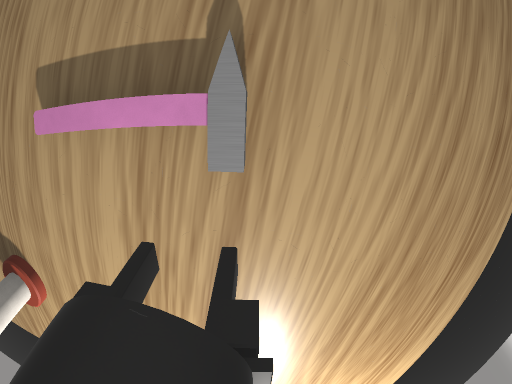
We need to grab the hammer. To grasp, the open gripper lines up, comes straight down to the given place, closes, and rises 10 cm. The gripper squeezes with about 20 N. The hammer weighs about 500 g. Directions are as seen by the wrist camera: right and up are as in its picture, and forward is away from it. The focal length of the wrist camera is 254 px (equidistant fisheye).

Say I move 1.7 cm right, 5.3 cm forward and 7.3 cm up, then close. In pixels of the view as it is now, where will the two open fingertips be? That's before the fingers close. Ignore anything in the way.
[203, 146] and [253, 147]

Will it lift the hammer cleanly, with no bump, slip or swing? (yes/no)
yes
